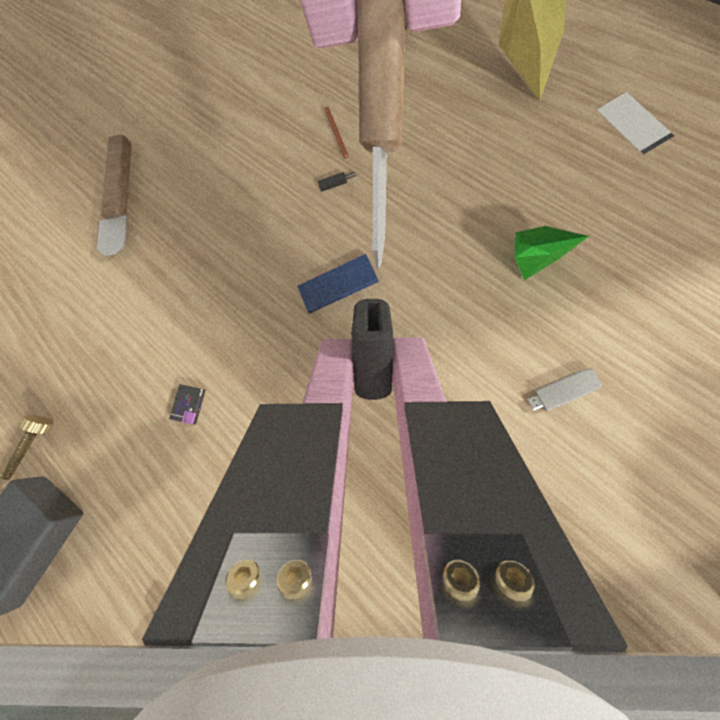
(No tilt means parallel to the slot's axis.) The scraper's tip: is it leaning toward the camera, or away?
toward
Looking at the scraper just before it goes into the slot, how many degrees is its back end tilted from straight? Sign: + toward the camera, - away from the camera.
-2°
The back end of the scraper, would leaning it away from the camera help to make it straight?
No
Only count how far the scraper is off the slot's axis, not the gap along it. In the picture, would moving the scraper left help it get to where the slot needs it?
Yes
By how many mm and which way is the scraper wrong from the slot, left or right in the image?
2.4 mm right
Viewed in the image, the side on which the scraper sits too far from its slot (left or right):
Right
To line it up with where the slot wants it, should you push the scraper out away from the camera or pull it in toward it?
Pull in
